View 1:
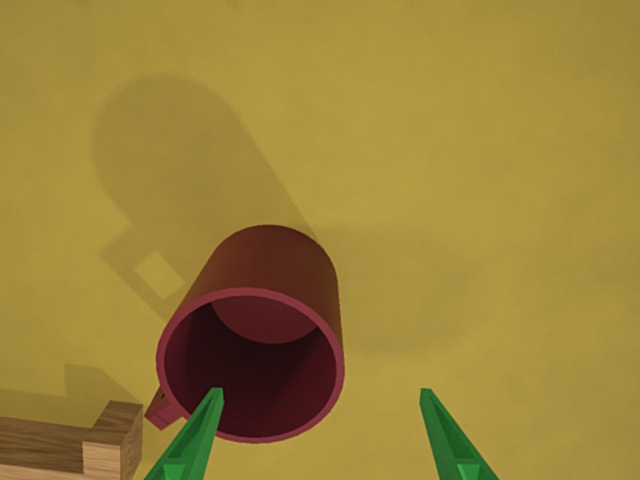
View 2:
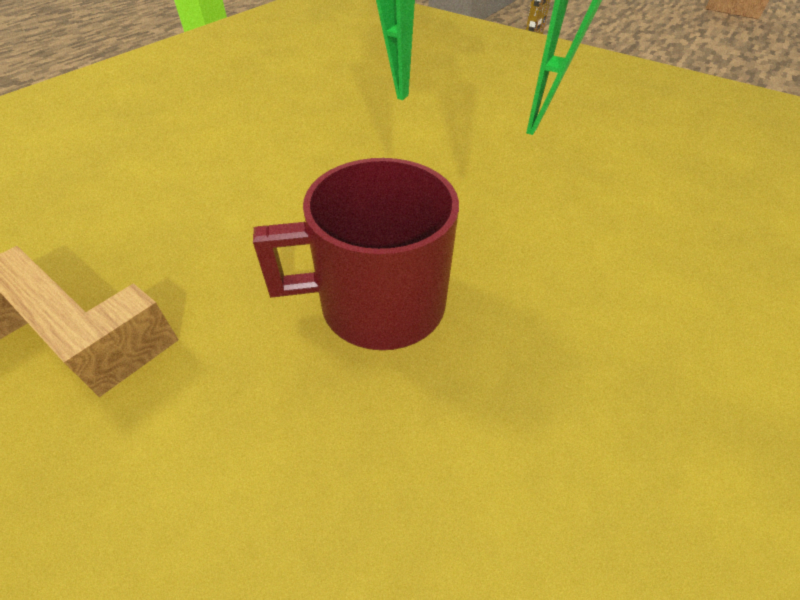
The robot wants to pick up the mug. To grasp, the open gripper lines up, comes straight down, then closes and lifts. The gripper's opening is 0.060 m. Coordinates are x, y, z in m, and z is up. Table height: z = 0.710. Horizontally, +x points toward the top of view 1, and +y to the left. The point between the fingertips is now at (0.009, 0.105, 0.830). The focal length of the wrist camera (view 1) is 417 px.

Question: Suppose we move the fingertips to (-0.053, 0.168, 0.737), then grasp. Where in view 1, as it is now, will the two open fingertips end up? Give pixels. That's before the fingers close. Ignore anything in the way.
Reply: (156, 369) and (262, 369)

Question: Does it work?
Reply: No.
